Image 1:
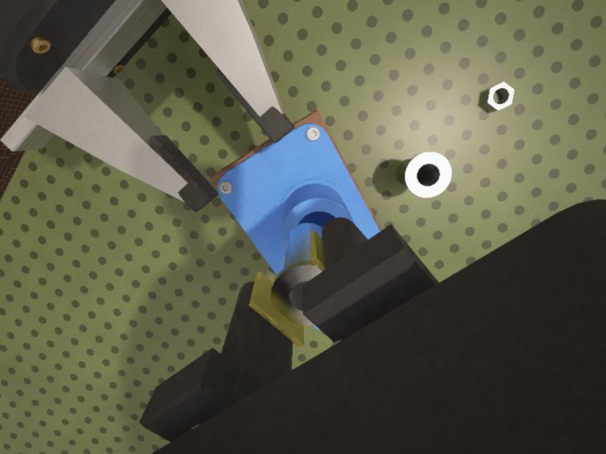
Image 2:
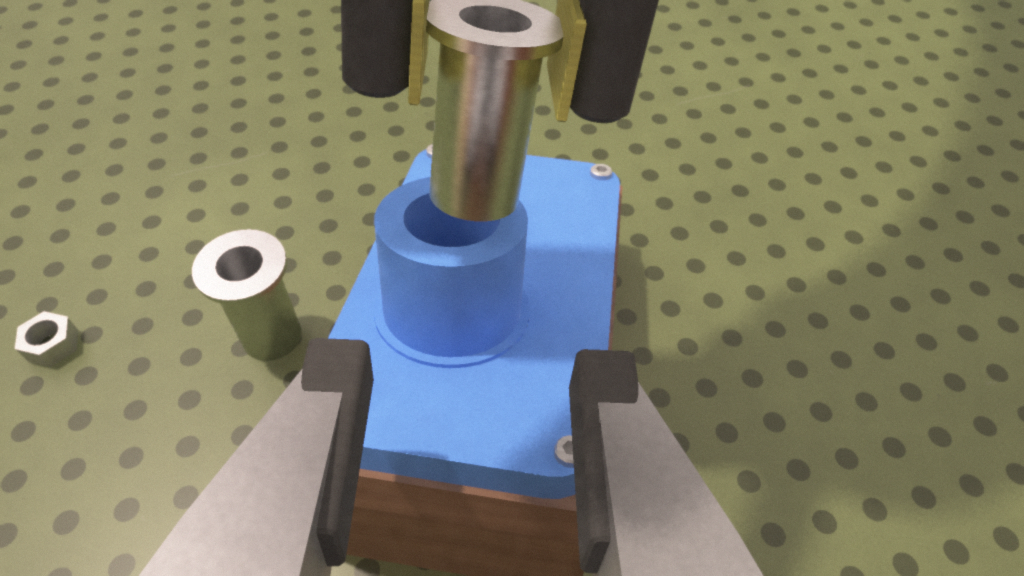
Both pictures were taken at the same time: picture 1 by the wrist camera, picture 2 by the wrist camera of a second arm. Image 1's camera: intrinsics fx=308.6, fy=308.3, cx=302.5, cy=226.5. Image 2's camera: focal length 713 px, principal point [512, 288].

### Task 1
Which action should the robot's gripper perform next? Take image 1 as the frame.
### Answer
Tilt the held item's back end 3° right and 4° closer to the camera, pivoting on its leading end. Shift the held item 4.9 mm right. Then push it straight in.
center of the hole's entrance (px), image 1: [318, 232]
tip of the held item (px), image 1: [308, 242]
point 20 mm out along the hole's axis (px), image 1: [323, 254]
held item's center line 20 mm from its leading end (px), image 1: [308, 271]
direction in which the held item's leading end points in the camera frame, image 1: [0.01, -0.45, 0.89]
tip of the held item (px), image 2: [474, 195]
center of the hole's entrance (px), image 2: [451, 217]
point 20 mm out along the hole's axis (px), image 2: [451, 126]
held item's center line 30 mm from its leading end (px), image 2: [493, 38]
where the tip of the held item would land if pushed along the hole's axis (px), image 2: [473, 224]
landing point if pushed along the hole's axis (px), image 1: [307, 235]
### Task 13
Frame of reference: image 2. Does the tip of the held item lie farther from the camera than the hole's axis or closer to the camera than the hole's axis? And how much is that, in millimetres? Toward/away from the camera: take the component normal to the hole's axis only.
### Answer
closer, 2.4 mm
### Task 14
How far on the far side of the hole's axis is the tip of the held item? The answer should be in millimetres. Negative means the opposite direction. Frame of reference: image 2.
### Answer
-2.4
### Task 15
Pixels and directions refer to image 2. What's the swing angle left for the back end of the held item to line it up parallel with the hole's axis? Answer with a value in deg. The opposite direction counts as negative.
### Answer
5
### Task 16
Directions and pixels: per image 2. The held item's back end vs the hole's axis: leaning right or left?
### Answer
right
